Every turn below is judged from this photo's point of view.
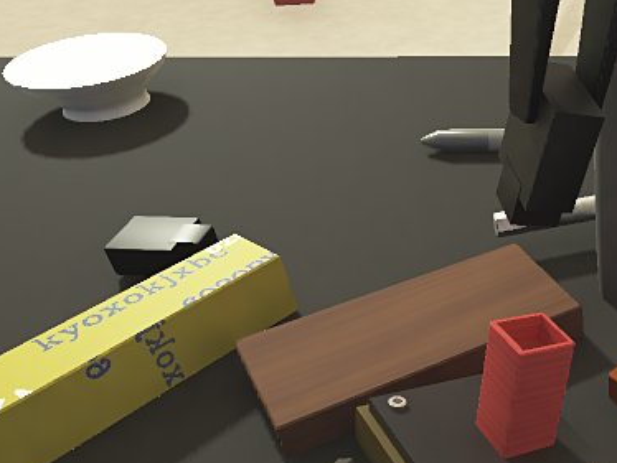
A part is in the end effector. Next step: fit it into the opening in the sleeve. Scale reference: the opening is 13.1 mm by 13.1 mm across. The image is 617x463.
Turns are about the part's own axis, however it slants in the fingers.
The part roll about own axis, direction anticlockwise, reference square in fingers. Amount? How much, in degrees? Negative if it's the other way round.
-12
